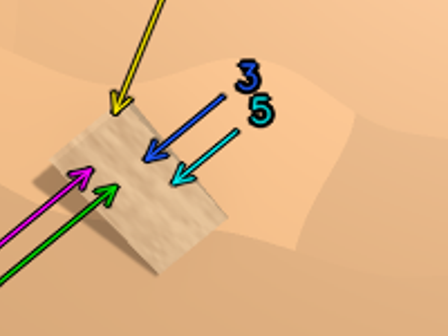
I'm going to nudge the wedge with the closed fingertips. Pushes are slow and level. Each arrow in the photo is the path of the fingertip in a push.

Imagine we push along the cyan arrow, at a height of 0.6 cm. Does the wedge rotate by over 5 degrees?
Yes.
